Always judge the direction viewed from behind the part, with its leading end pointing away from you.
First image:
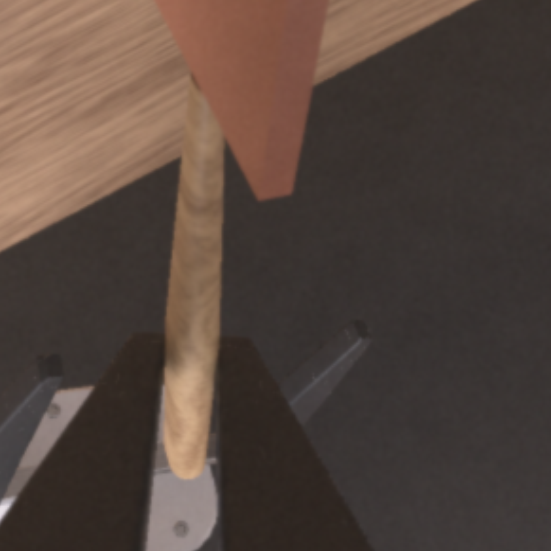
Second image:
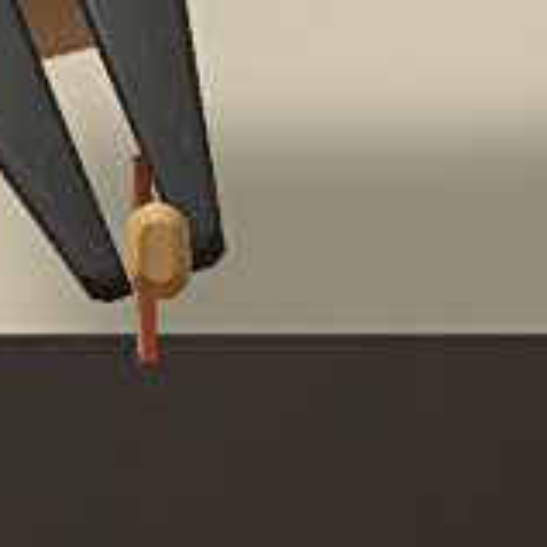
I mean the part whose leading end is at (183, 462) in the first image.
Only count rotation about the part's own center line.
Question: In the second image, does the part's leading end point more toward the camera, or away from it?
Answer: toward
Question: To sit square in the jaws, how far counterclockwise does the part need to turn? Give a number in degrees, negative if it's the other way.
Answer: -19
